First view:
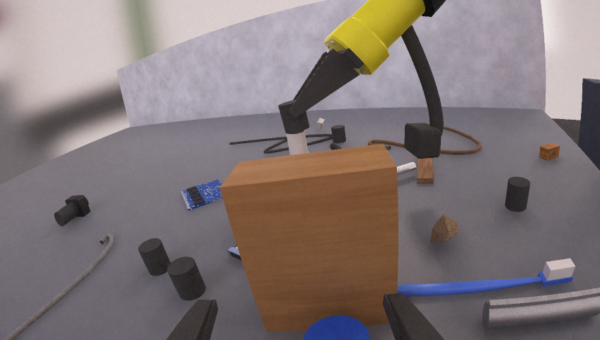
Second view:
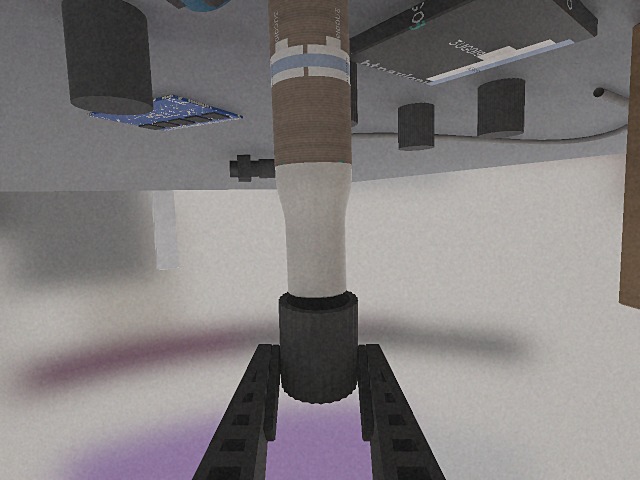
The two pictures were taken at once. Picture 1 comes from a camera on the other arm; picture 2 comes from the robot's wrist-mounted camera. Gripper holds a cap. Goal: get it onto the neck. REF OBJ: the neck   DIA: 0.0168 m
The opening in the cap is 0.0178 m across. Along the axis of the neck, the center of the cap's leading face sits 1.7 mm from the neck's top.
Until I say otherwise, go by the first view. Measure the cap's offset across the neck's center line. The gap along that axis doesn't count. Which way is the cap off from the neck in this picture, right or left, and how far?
Right, 2.3 mm
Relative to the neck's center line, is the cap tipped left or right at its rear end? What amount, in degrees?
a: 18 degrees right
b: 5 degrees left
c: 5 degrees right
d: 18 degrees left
b
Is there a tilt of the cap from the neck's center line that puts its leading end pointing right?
yes
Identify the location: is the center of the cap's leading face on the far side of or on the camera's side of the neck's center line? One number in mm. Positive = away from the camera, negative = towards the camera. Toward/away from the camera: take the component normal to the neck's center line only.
-0.2
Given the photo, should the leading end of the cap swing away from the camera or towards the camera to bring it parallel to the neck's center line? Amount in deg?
away, 1 degree
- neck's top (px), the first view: (295, 131)
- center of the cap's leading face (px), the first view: (297, 129)
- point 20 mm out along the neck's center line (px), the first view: (291, 109)
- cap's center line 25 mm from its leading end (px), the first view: (290, 102)
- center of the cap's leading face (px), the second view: (318, 298)
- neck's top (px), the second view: (317, 290)
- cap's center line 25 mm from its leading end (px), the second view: (319, 379)
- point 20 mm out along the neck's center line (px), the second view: (319, 358)
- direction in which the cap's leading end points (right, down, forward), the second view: [-0.01, -0.98, -0.19]
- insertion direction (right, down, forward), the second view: [-0.03, -0.99, -0.10]
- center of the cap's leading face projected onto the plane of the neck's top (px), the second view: (318, 292)
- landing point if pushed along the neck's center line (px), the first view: (297, 131)
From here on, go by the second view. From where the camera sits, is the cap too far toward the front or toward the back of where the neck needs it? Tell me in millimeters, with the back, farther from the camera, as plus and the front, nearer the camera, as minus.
-2.3 mm
